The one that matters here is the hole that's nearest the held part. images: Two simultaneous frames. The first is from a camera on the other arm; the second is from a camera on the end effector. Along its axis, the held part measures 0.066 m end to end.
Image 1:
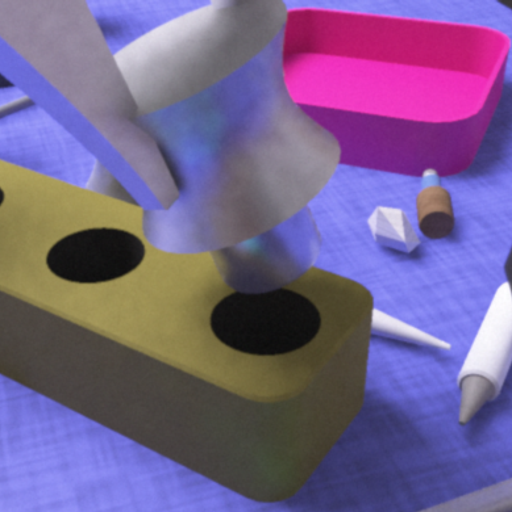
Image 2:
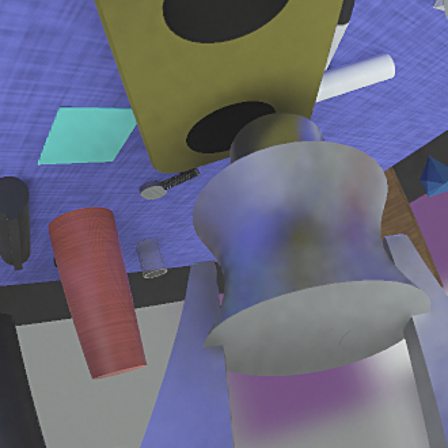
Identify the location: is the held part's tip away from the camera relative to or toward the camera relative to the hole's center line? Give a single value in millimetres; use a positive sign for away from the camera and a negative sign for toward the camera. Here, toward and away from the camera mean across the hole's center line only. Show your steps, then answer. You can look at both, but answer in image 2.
Image 2: tip at (276, 146), hole at (231, 128)
Image 1: tip at (272, 259), hole at (265, 319)
Let g be the gap along the axis, d the offset away from image 2's camera, and s the offset to the right in image 2
s ≈ 11.7 mm
In image 2 it looks 10.5 mm out along the axis: 0.89 g + 0.45 d - 0.02 s = 10.5
In image 1 it looks 2.1 mm across the axis (right is positive): 0.95 d + 0.33 s = 2.1
Solving: g = 13.0 mm, d = -1.9 mm
So: -1.9

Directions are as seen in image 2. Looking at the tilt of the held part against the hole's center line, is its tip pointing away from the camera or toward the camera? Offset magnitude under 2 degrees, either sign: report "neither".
Away
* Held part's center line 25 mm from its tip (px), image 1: (240, 190)
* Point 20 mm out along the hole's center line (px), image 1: (265, 262)
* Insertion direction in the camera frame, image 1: [0.04, 0.78, 0.63]
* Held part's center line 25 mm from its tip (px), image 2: (291, 207)
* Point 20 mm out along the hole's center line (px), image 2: (251, 180)
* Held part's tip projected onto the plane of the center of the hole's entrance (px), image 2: (262, 113)
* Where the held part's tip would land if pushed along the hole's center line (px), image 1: (272, 295)

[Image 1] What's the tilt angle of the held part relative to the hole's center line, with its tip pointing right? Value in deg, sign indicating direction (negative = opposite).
+21
